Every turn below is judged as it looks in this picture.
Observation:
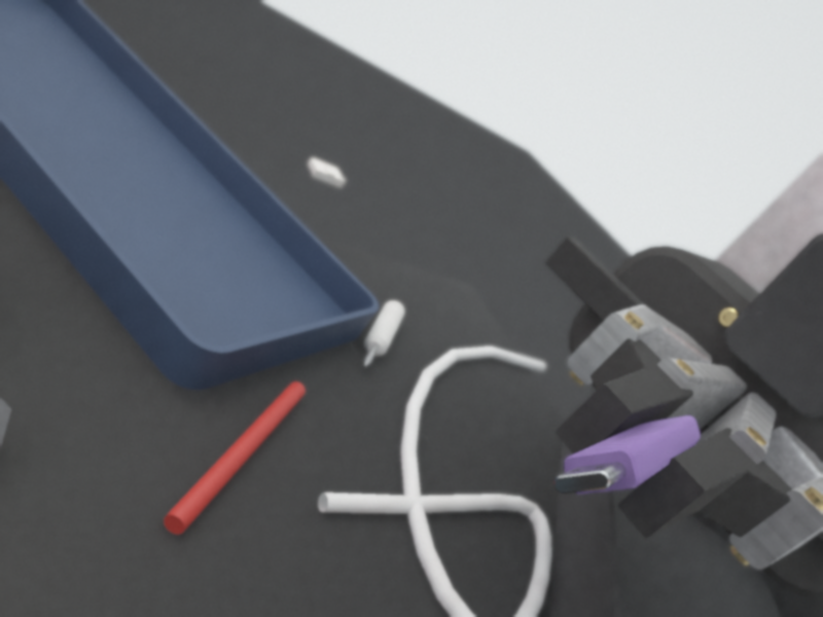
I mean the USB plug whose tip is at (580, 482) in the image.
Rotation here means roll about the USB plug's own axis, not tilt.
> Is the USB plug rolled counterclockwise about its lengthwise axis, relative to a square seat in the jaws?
No
